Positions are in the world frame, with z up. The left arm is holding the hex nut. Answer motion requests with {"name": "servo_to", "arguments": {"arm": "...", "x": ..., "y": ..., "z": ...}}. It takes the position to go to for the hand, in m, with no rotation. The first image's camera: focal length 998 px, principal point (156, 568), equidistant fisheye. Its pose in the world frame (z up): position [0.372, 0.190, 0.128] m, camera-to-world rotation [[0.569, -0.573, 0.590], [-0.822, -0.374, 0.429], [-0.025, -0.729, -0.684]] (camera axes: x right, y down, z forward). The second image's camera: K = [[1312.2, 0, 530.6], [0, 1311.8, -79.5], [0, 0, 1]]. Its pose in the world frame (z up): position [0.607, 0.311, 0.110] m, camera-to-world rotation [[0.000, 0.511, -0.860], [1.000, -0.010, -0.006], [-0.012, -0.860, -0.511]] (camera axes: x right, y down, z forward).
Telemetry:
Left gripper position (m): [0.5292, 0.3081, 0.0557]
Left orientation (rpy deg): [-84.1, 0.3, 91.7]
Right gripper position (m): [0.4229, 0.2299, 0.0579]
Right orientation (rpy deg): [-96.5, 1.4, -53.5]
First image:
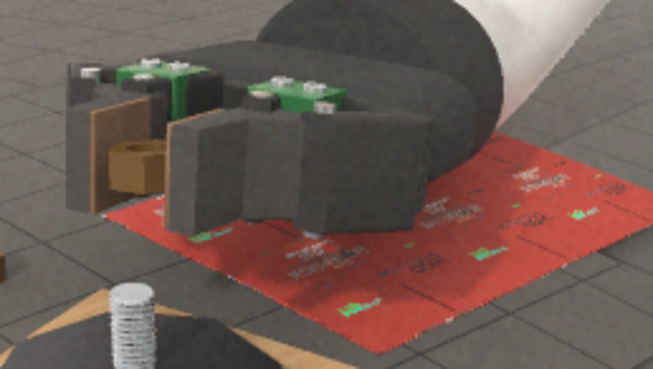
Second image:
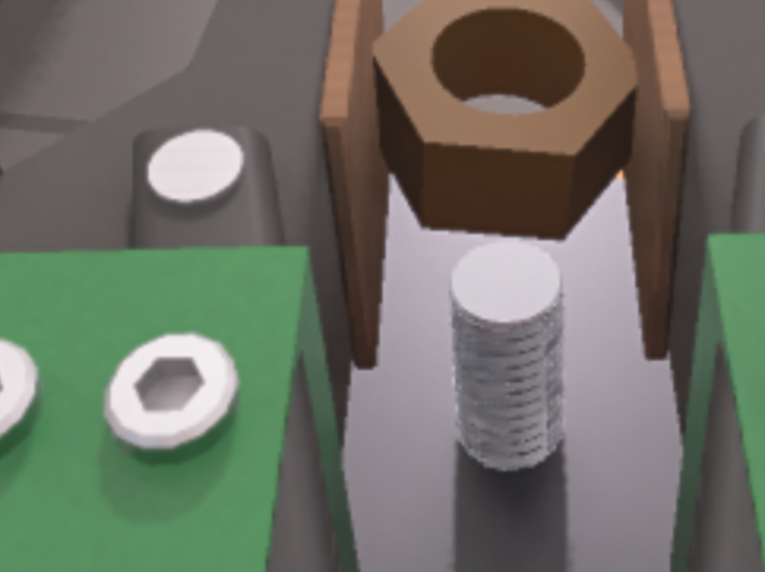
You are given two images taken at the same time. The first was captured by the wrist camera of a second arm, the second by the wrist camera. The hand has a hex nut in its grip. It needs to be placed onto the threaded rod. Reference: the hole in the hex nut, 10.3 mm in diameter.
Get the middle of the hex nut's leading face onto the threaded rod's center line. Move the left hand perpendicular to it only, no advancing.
{"name": "servo_to", "arguments": {"arm": "left", "x": 0.5204, "y": 0.3078, "z": 0.0557}}

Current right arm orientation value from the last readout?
[-96.5, 1.4, -53.5]

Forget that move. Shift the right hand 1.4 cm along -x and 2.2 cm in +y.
{"name": "servo_to", "arguments": {"arm": "right", "x": 0.4089, "y": 0.2519, "z": 0.0579}}
